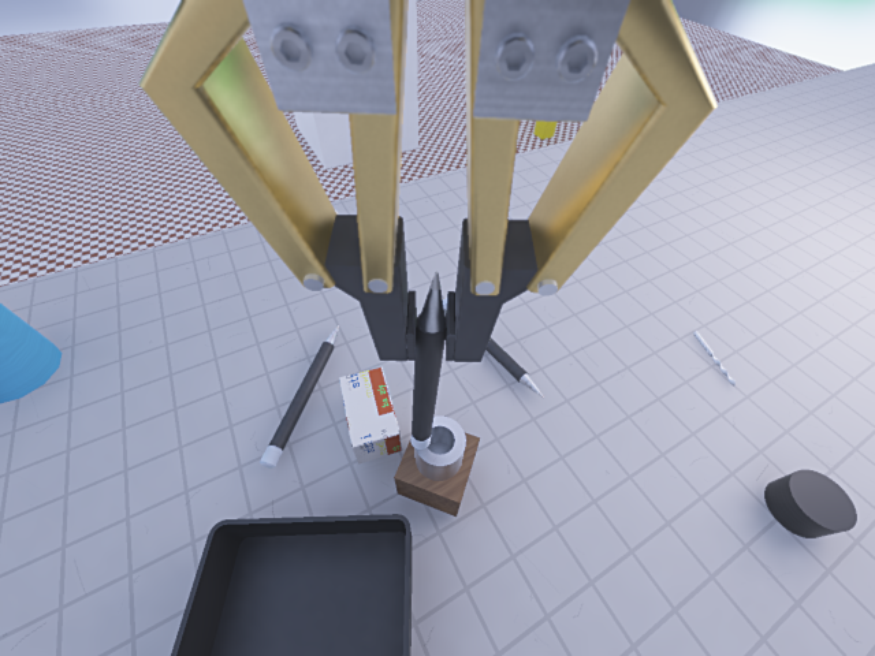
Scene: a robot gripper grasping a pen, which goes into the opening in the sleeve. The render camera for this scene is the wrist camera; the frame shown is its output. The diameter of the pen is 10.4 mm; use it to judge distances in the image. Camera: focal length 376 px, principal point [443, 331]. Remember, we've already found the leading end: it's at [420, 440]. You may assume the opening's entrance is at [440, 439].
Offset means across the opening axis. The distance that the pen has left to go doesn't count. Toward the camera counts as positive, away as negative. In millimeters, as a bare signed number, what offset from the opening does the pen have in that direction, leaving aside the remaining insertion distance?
1.8
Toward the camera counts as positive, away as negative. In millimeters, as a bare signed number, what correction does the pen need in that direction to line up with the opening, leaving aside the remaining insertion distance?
-1.8
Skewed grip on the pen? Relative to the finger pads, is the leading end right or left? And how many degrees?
left, 3 deg
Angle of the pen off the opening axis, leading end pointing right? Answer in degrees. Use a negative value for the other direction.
-3
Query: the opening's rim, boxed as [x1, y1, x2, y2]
[425, 425, 455, 454]
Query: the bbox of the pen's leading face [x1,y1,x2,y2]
[412, 433, 428, 448]
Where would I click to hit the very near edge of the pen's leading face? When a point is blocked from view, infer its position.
[420, 448]
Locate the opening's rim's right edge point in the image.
[455, 440]
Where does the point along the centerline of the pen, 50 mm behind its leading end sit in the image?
[424, 396]
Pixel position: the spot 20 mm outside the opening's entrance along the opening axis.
[441, 424]
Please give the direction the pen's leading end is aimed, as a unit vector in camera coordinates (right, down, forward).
[-0.09, 0.61, 0.79]
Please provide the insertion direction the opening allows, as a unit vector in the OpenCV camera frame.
[-0.04, 0.62, 0.79]
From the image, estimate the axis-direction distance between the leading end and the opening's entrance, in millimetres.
2.8 mm
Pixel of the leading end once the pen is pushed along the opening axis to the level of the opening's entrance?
[420, 442]
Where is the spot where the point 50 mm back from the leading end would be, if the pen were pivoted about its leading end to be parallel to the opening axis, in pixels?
[419, 396]
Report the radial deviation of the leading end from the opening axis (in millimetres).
10.7 mm
